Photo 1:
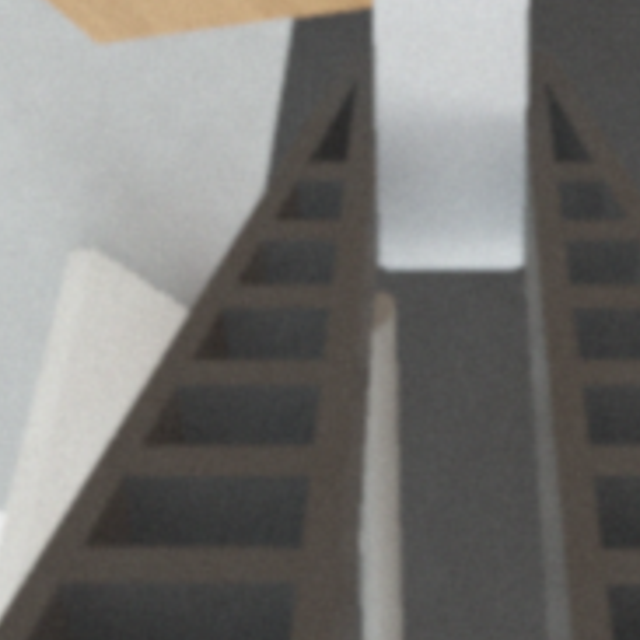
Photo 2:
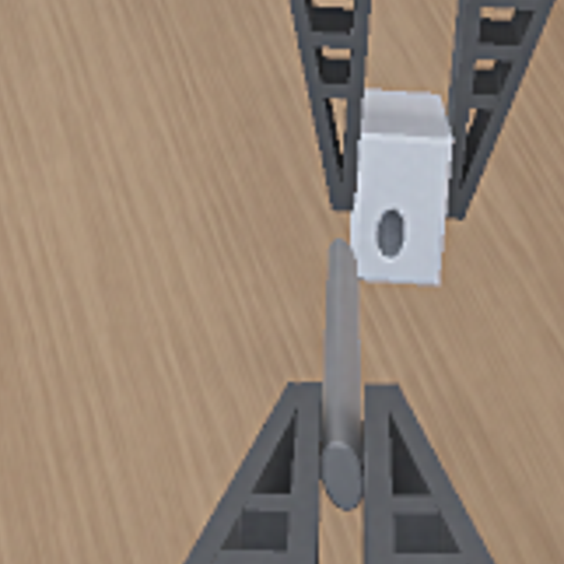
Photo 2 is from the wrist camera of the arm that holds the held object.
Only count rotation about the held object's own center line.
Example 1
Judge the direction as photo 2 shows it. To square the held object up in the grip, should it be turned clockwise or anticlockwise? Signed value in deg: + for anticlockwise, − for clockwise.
-12

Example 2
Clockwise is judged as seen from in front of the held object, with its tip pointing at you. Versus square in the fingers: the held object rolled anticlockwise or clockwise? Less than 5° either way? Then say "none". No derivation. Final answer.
Clockwise

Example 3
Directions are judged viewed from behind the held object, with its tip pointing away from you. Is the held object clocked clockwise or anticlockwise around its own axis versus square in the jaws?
Anticlockwise

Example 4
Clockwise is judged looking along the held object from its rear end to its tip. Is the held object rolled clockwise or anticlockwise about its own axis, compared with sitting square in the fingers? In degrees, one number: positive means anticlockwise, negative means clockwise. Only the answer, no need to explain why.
+12
